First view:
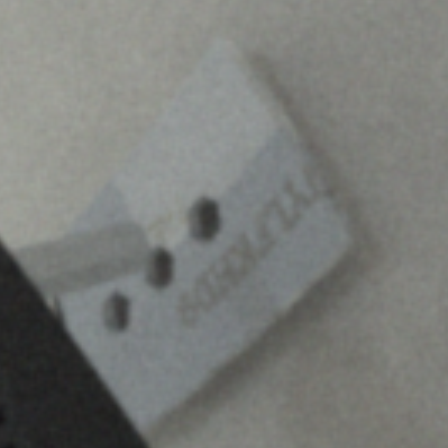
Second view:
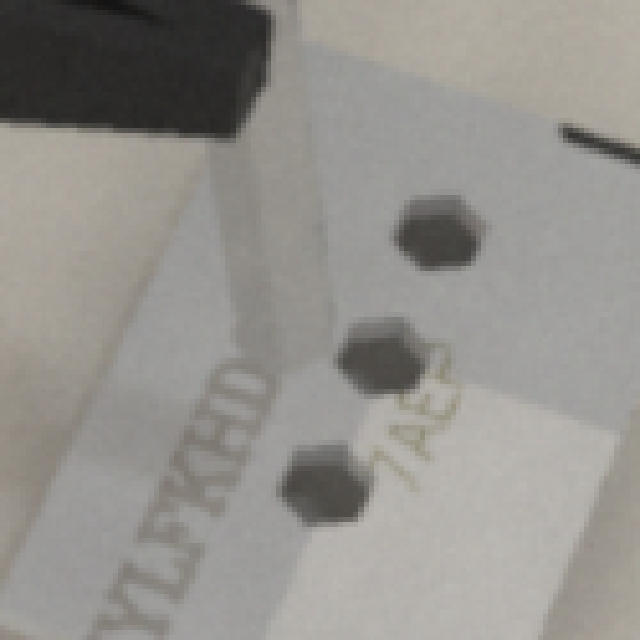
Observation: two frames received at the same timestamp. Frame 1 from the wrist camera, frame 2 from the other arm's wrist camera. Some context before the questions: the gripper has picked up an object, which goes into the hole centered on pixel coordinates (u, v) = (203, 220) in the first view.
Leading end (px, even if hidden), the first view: [133, 246]
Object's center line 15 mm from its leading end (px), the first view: [61, 266]
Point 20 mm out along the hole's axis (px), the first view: [113, 220]
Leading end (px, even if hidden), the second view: [288, 336]
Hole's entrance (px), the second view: [325, 485]
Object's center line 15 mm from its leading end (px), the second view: [268, 197]
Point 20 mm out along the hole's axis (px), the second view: [350, 343]
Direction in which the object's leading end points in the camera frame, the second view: [0.22, 0.43, 0.87]
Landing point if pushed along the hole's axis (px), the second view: [270, 467]
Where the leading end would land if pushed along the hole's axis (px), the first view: [216, 243]
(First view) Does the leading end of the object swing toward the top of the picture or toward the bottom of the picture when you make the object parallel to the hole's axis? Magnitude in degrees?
9° down
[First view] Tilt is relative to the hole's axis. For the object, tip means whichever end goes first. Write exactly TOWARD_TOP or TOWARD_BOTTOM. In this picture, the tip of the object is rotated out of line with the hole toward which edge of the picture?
TOWARD_TOP
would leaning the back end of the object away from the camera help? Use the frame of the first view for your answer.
yes
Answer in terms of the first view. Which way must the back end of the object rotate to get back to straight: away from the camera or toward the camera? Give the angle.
Away from the camera, 5°
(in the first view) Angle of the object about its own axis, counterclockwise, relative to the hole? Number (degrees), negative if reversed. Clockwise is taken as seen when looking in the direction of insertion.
+19
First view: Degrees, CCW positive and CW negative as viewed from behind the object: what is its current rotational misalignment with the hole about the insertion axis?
19°
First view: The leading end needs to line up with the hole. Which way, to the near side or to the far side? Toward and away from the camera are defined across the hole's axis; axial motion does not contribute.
Far side
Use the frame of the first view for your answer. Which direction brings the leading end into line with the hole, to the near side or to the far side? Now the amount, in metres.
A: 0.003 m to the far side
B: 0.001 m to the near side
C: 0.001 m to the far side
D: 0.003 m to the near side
A
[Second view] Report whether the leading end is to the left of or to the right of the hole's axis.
Left
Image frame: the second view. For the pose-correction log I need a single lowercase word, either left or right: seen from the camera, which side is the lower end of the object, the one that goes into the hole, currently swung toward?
right
